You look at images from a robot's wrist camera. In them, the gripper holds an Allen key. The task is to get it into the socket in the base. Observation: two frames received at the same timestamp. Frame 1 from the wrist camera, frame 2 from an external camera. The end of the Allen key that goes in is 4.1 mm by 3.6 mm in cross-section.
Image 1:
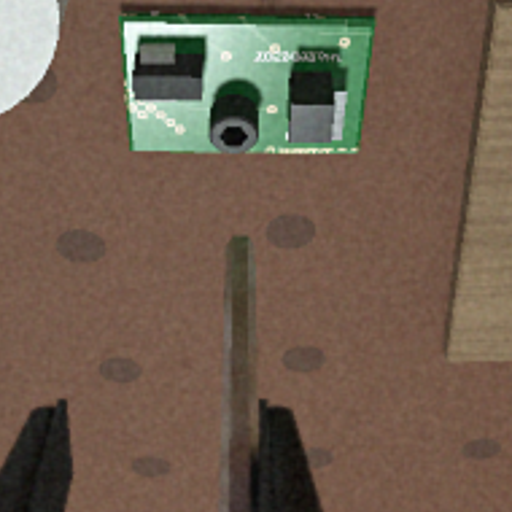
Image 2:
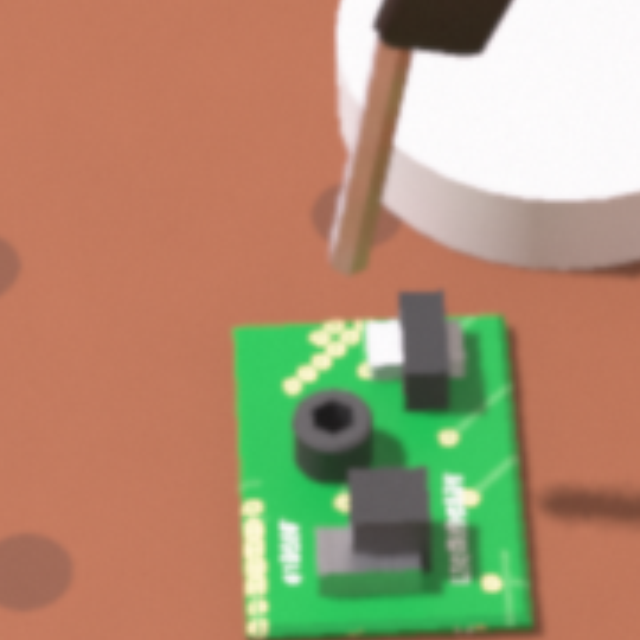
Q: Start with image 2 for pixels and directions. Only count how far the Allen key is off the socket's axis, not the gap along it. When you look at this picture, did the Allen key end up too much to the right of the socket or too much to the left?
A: right

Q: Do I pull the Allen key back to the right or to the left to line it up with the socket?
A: left

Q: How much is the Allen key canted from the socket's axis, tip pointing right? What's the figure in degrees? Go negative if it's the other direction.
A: -9

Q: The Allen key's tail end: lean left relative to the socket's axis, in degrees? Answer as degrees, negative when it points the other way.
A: -9
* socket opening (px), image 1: (233, 136)
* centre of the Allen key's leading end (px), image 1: (240, 245)
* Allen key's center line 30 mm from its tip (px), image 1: (239, 417)
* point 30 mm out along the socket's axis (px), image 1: (231, 282)
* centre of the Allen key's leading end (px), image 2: (347, 261)
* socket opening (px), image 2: (332, 417)
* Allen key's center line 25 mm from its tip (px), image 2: (386, 84)
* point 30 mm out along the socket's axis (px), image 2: (328, 218)
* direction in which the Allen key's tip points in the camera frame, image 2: [-0.13, 0.63, 0.76]
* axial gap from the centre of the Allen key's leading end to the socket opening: 25 mm
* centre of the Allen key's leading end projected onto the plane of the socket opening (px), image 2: (350, 425)
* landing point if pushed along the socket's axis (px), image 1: (240, 128)
